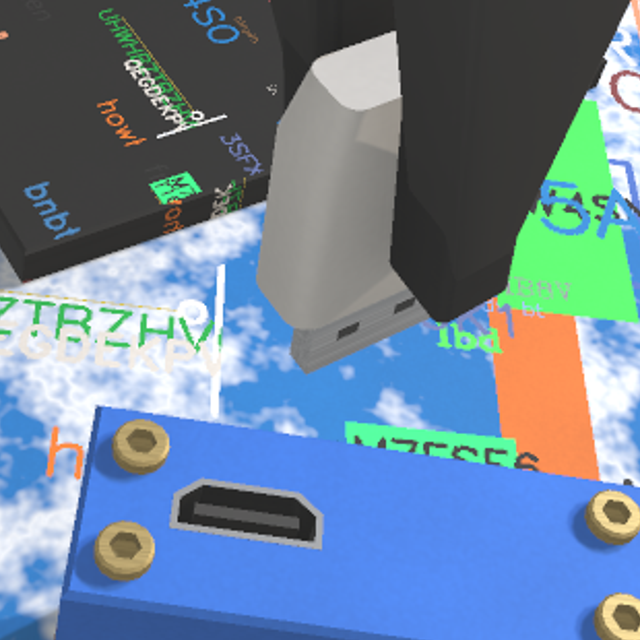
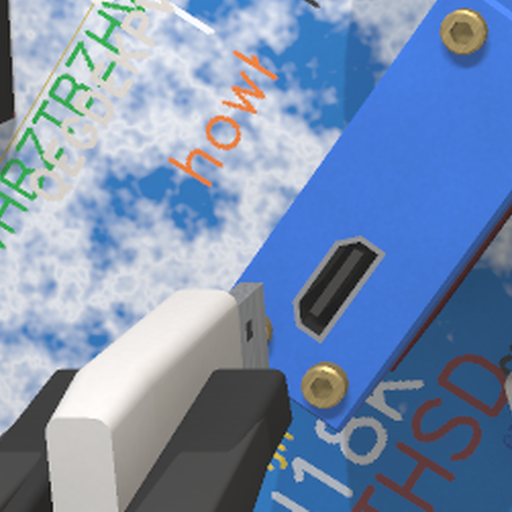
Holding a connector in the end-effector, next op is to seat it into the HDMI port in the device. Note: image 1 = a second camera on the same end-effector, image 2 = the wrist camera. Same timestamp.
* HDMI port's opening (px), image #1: (248, 511)
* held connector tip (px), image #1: (355, 330)
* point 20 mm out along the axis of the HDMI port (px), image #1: (279, 401)
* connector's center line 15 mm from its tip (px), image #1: (380, 219)
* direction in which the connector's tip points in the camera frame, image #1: [-0.11, 0.68, 0.73]
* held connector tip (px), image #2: (249, 338)
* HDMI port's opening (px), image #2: (333, 284)
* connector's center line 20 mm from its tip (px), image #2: (158, 426)
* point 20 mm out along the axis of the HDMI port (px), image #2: (272, 345)
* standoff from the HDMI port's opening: 30.4 mm
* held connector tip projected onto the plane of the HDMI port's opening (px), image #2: (345, 248)
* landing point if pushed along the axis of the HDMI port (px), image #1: (298, 506)
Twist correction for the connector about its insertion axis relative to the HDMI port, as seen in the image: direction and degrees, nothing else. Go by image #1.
clockwise 36°
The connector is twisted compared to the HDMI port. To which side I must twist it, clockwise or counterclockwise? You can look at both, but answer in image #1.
Clockwise
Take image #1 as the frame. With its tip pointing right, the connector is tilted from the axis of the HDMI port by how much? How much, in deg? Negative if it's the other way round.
3
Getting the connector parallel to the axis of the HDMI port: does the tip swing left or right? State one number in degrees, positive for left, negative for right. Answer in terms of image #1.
3
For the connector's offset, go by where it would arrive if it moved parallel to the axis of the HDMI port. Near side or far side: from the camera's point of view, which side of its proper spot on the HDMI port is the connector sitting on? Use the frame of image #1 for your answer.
Far side
